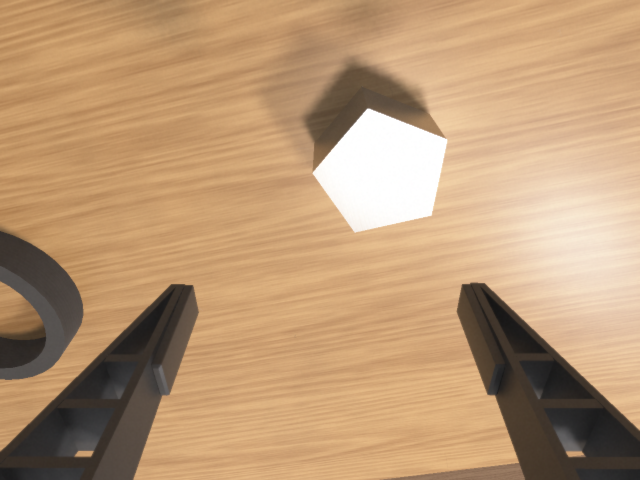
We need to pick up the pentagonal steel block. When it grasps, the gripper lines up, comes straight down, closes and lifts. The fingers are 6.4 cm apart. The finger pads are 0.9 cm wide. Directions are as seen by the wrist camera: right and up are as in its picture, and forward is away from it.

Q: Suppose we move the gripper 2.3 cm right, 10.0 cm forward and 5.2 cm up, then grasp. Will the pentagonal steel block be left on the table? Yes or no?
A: No
